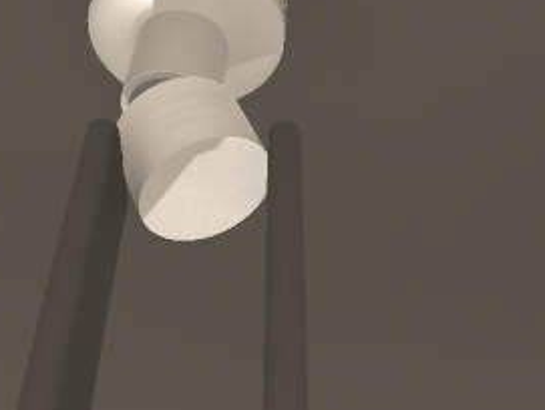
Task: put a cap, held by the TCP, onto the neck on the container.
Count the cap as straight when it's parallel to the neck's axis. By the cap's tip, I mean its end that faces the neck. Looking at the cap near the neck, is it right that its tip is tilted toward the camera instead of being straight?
No

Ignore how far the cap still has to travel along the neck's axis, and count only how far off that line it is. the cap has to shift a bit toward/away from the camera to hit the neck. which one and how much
away, 2 mm

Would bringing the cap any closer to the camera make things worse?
Yes

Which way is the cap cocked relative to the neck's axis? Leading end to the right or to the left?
left
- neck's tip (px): (169,108)
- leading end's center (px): (176,128)
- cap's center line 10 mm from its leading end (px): (197,171)
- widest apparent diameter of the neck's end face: 100 px
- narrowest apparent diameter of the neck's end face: 71 px
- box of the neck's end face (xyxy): [120, 70, 218, 143]
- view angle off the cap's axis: 44.5°
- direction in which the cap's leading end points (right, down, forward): [-0.37, -0.64, 0.67]
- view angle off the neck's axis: 44.2°
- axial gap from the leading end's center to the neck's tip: 6 mm
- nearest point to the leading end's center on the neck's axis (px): (163,134)
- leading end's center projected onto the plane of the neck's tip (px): (181,103)
